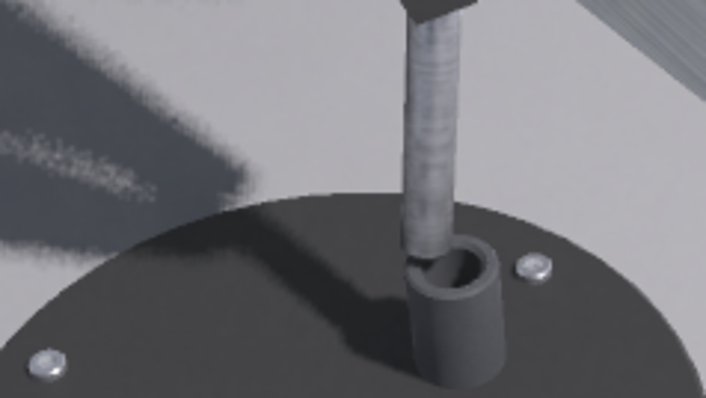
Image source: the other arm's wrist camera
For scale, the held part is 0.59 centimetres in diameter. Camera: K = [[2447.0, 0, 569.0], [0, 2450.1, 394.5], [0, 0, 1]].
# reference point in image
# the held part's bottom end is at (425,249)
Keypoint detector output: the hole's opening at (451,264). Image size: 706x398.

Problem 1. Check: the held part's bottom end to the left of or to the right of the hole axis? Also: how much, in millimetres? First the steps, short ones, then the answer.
Bottom at (425,249), hole at (451,264)
Gap along the axis ≈ 0.7 mm
Pushed straight in, it lands at (426,254)
Its miss has a component of 24.2 px to the left
Scale that way ≈ 8.89 px/mm
Offset = 24.2 / 8.89 = 2.7 mm
Final answer: 2.7 mm left
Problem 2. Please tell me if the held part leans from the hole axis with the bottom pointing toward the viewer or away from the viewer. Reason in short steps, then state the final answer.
Bottom at (425,249)
20 mm back along its center line: (431,89)
If it were straight, that would be at (411,112)
The difference has a component of 25.3 px away from the viewer
At about 5.93 px/mm, that's 25.3 / 5.93 = 4.3 mm
Its upper end leans asin(4.3 / 20) = 12° that way, so its bottom points toward the viewer
Final answer: toward
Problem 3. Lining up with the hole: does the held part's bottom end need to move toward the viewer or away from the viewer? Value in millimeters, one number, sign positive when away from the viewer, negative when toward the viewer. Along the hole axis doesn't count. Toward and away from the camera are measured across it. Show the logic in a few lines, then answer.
Bottom at (425,249), hole at (451,264)
Gap along the axis ≈ 0.7 mm
Pushed straight in, it lands at (426,254)
Its miss has a component of 12.0 px away from the viewer
Scale that way ≈ 6.06 px/mm
Offset = 12.0 / 6.06 = 2.0 mm
Final answer: -2.0
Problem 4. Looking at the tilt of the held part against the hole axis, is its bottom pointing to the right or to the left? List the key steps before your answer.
Bottom at (425,249)
20 mm back along its center line: (431,89)
If it were straight, that would be at (411,112)
The difference has a component of 22.2 px to the right
At about 9.31 px/mm, that's 22.2 / 9.31 = 2.4 mm
Its upper end leans asin(2.4 / 20) = 7° that way, so its bottom points to the left
Final answer: left
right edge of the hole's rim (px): (481,261)
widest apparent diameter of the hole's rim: 60 px
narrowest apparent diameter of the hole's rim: 41 px
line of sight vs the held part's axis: 60 degrees
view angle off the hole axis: 47 degrees
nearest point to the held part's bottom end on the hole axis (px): (451,259)
